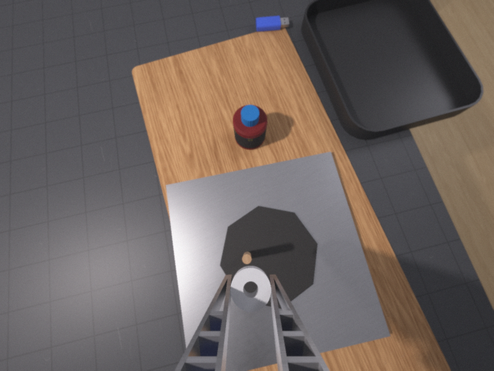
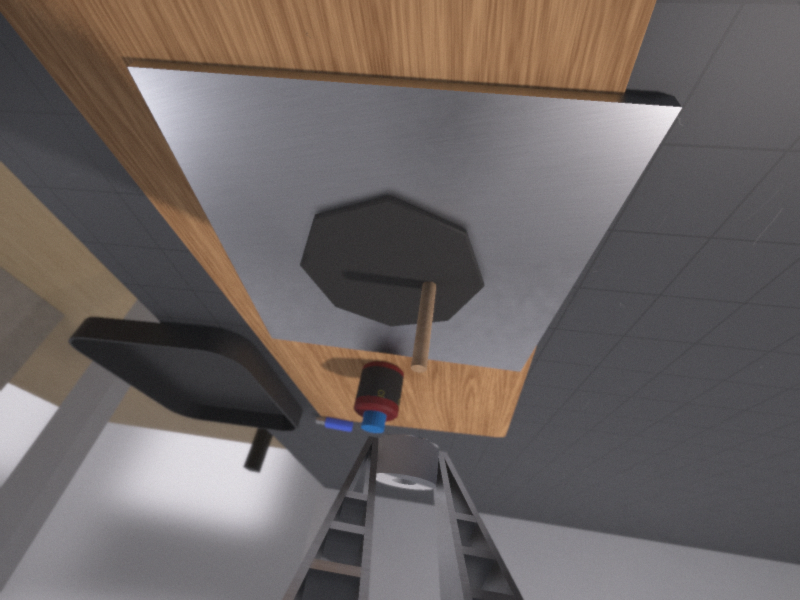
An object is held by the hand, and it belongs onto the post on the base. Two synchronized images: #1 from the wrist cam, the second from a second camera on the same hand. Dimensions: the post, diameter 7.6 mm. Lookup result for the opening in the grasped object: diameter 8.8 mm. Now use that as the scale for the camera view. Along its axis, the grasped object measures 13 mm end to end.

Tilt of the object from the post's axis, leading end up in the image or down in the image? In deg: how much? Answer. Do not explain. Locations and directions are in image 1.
0 deg
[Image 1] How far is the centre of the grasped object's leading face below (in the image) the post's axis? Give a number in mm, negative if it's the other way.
+13.1
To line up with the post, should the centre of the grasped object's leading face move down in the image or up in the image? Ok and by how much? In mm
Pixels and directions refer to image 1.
up, 13.1 mm
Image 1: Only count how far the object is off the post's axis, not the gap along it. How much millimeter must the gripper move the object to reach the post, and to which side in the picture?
2.8 mm to the left
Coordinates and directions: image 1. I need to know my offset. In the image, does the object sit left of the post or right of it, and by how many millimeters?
Right of it, 2.8 mm
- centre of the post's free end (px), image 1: (246, 259)
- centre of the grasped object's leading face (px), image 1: (250, 285)
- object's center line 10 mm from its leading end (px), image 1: (250, 288)
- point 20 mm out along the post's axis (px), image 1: (246, 261)
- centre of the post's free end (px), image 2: (418, 368)
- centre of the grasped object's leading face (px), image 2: (408, 444)
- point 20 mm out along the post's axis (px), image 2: (413, 409)
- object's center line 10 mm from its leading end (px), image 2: (405, 472)
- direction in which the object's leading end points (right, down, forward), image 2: [0.15, -0.79, 0.59]
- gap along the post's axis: 38.6 mm
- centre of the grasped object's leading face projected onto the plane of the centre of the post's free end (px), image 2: (420, 355)
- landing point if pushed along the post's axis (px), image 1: (250, 276)
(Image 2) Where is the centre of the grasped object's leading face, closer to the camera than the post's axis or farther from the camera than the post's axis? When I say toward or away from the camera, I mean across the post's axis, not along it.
closer
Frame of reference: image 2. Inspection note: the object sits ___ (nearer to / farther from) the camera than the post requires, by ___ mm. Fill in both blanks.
Nearer to, 13.4 mm
